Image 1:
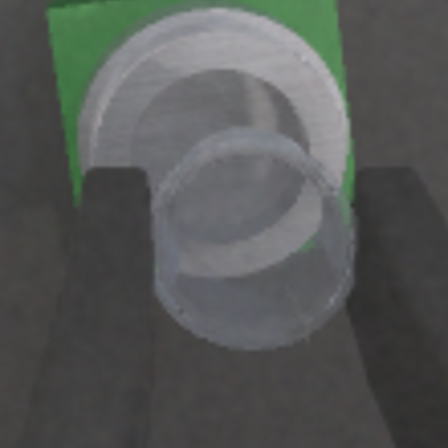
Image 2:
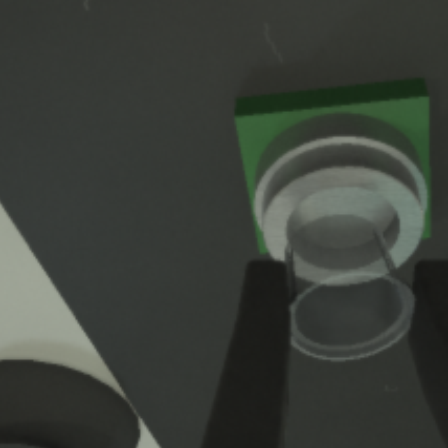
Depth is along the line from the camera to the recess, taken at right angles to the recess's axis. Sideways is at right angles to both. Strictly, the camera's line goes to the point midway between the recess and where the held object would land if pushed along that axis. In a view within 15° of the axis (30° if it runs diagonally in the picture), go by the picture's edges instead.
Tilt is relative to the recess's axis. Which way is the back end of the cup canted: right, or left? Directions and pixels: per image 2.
It's canted right.
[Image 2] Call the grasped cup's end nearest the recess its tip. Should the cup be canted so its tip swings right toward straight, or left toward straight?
Right
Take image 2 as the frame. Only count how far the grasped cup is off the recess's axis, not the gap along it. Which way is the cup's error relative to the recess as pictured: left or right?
Left
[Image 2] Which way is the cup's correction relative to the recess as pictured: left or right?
Right
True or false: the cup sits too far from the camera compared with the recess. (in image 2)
False
